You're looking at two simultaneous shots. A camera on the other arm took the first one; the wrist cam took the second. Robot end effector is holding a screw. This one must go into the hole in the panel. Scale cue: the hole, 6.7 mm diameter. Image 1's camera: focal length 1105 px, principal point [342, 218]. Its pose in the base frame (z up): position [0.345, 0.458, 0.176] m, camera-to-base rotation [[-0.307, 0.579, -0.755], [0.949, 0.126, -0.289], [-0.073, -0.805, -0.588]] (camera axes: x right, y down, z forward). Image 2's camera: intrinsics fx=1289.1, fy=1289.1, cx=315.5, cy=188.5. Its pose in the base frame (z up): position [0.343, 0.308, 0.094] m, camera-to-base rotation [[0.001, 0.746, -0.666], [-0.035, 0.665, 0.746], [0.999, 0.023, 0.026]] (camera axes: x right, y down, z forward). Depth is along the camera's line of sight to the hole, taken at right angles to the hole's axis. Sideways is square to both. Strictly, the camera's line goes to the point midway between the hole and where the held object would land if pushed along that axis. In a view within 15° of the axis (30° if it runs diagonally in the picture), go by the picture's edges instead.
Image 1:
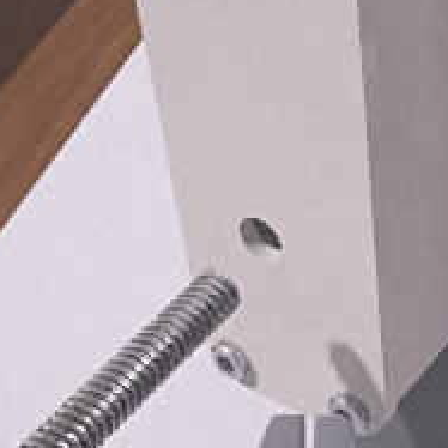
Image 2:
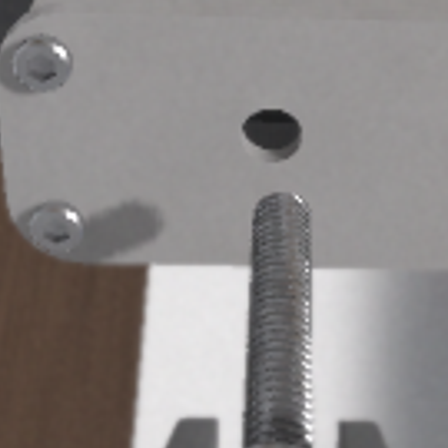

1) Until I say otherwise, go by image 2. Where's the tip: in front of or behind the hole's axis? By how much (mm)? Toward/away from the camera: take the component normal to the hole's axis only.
Behind, 2.9 mm
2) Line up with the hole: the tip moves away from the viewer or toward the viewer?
Toward
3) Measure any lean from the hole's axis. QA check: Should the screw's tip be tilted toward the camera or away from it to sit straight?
The tip should be tilted 3° away from the camera.
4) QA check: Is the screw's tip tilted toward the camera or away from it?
The tip is tilted 3° toward the camera.
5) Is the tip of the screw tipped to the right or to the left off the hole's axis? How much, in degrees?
0°
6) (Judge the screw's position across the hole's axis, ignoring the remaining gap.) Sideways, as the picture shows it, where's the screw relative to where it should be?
Too far right
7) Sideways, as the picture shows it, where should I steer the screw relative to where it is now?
Further left
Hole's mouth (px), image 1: [260, 240]
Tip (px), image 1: [222, 288]
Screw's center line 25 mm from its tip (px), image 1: [76, 430]
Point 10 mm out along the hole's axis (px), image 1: [209, 284]
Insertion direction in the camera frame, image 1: [0.56, -0.52, 0.64]
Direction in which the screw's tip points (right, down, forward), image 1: [0.52, -0.53, 0.67]
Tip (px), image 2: [281, 213]
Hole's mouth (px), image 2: [271, 135]
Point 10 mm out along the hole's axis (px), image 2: [269, 184]
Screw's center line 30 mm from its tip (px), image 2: [277, 425]
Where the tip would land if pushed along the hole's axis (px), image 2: [283, 159]
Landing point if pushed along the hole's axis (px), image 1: [278, 238]
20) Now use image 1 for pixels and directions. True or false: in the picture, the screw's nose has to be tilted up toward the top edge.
False
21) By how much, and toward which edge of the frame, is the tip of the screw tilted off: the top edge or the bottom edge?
2° toward the top edge
